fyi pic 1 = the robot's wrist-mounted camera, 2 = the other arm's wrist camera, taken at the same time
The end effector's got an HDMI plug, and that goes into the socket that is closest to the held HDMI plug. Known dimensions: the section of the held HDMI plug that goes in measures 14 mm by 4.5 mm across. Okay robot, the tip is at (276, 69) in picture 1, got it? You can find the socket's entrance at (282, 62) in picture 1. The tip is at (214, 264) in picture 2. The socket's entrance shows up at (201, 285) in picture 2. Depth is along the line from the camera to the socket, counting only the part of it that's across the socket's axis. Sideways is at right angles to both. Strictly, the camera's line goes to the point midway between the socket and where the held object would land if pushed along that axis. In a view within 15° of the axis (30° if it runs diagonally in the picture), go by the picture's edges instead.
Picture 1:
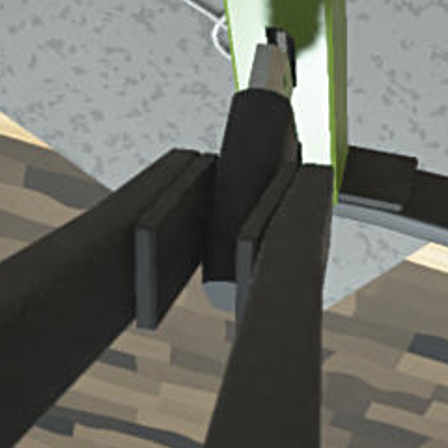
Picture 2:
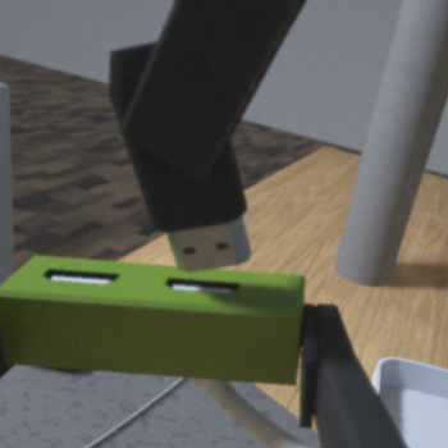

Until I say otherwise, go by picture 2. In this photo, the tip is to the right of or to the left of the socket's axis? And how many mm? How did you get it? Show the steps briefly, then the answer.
Tip at (214, 264), socket at (201, 285)
Gap along the axis ≈ 4.9 mm
Pushed straight in, it lands at (214, 287)
Its miss has a component of 13.0 px right
Scale that way ≈ 5.29 px/mm
Offset = 13.0 / 5.29 = 2.5 mm
Final answer: Right, 2.5 mm
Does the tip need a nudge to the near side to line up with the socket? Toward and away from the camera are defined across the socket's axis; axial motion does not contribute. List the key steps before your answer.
Picture 2: tip at (214, 264), socket at (201, 285)
Picture 1: tip at (276, 69), socket at (282, 62)
Let g be the gap along the axis, d the offset away from picture 2's camera, and s the offset to the right in picture 2
s ≈ 2.5 mm
In picture 2 it looks 3.9 mm out along the axis: 0.89 g + 0.45 d - 0.01 s = 3.9
In picture 1 it looks -0.4 mm across the axis (right is positive): -0.88 d - 0.48 s = -0.4
Solving: g = 4.9 mm, d = -0.9 mm
Final answer: No
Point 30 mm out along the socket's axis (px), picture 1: (240, 199)
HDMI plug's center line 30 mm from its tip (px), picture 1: (242, 241)
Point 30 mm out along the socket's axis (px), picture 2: (195, 126)
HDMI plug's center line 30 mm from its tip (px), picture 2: (166, 99)
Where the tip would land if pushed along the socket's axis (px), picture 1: (283, 50)
